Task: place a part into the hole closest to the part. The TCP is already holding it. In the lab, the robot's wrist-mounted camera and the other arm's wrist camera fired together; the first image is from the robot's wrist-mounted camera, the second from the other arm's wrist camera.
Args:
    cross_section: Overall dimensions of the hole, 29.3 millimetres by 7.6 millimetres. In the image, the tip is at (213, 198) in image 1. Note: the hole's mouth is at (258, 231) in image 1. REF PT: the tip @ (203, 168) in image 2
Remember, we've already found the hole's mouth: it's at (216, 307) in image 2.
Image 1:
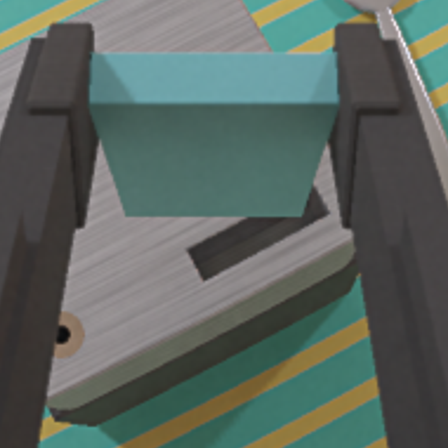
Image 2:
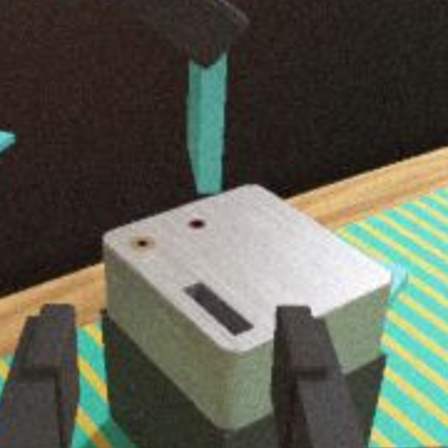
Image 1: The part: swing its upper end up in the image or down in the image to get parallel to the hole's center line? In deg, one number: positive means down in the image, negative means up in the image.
+1

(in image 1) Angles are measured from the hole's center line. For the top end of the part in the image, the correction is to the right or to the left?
left

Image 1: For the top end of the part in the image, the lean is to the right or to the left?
right

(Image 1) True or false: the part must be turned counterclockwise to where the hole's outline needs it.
True

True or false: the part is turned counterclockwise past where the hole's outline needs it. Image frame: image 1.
False

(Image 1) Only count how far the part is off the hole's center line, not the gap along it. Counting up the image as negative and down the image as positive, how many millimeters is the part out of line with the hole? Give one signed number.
+4.0 mm

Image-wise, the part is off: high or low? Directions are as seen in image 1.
Low
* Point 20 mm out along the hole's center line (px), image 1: (257, 209)
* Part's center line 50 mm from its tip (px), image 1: (213, 89)
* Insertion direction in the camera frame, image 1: [0.06, 0.37, 0.93]
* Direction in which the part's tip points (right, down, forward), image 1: [0.00, 0.39, 0.92]
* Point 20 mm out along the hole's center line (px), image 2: (218, 254)
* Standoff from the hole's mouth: 46.1 mm
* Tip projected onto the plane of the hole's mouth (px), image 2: (201, 295)
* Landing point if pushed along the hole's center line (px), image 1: (226, 251)
